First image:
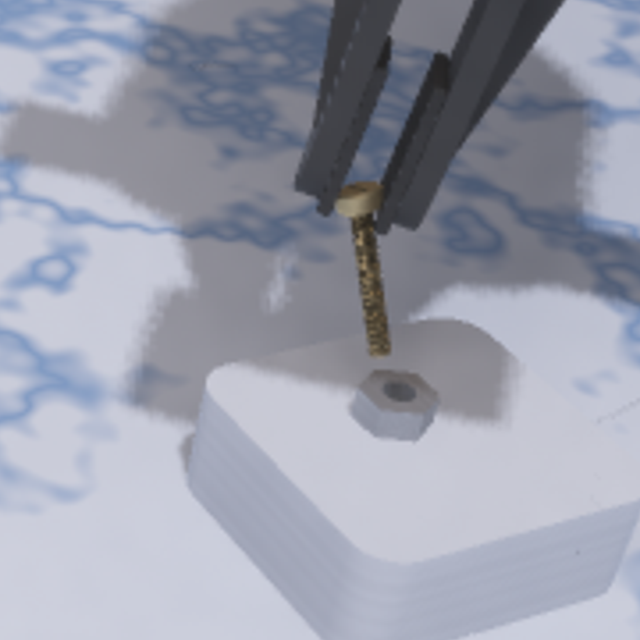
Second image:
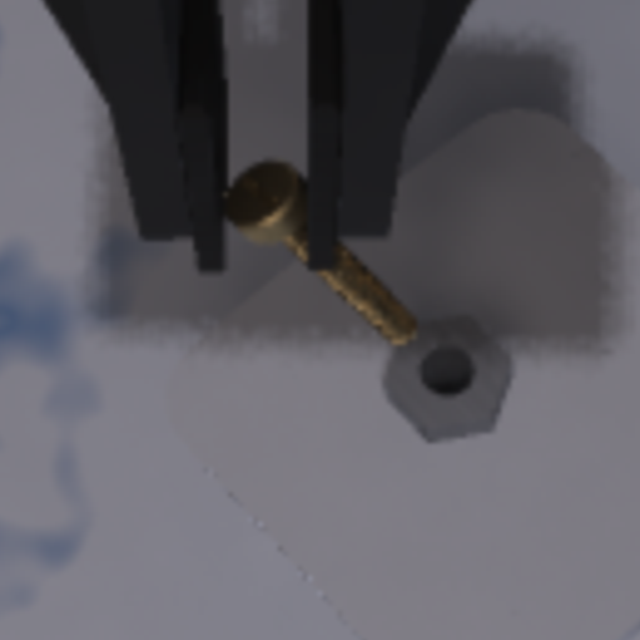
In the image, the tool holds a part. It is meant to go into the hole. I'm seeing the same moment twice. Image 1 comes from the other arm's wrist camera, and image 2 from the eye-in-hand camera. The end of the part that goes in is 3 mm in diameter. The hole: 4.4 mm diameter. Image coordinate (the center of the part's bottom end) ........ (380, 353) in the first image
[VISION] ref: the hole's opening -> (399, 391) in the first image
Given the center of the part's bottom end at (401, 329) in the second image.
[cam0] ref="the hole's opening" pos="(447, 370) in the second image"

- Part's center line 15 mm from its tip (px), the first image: (365, 242)
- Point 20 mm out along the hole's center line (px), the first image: (437, 254)
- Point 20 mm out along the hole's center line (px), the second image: (432, 278)
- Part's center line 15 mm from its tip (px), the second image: (309, 239)
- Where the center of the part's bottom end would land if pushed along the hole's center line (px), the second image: (404, 342)
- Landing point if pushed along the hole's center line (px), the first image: (374, 375)

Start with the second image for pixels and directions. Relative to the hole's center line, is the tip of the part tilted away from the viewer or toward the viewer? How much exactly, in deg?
11 deg toward

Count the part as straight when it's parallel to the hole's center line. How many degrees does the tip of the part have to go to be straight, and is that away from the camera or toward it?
11°, away from the camera

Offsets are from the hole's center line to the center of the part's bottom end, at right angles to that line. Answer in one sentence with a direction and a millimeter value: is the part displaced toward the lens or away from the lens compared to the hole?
It is displaced 3.1 mm away from the lens.

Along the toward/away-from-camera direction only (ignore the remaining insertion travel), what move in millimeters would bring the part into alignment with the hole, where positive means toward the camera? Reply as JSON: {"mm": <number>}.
{"mm": 3.1}

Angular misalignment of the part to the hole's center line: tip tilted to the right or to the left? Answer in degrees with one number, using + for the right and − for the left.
19

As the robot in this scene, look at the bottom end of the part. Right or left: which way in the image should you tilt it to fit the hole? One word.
left

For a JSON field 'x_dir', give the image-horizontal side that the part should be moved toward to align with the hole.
right

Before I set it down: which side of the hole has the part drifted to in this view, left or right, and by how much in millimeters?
Left, 2.9 millimeters

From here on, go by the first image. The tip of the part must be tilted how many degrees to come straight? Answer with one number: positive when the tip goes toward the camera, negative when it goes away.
-7°
